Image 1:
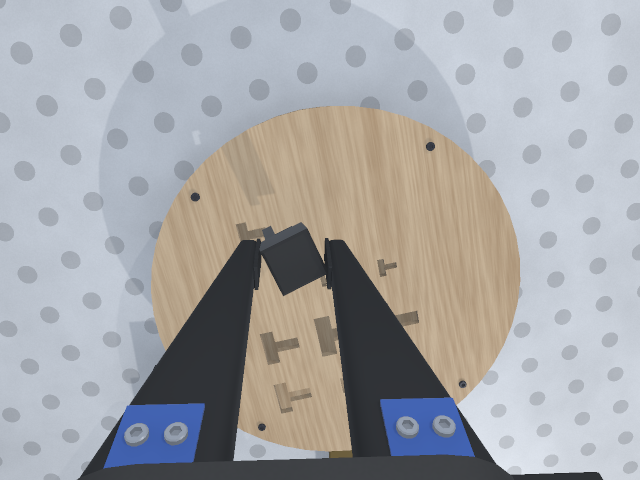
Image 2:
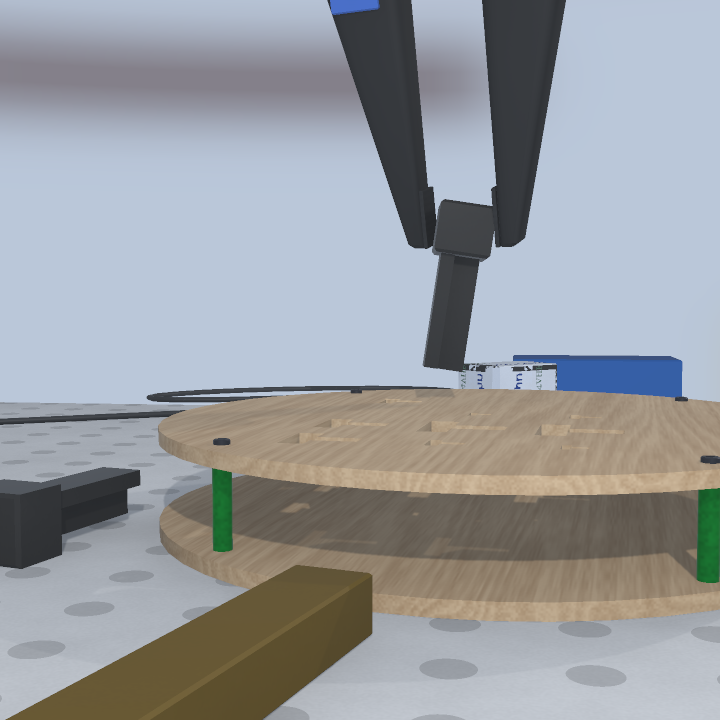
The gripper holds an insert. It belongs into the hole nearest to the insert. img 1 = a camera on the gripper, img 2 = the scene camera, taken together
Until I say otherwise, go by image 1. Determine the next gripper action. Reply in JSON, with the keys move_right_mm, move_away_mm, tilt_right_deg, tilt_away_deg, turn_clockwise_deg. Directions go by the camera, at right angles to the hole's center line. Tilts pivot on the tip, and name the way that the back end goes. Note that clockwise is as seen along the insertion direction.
{"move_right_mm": -13.7, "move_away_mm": 5.5, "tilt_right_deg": -5, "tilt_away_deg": 7, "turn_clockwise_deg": 13}
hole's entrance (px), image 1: (252, 234)
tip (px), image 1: (280, 236)
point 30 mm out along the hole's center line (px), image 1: (246, 252)
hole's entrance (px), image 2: (400, 401)
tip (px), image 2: (442, 369)
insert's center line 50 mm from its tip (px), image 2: (464, 223)
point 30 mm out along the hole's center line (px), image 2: (400, 314)
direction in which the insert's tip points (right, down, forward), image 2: [-0.15, 0.99, 0.03]
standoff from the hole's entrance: 11.5 mm
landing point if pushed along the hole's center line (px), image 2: (442, 402)
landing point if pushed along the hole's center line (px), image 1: (281, 229)
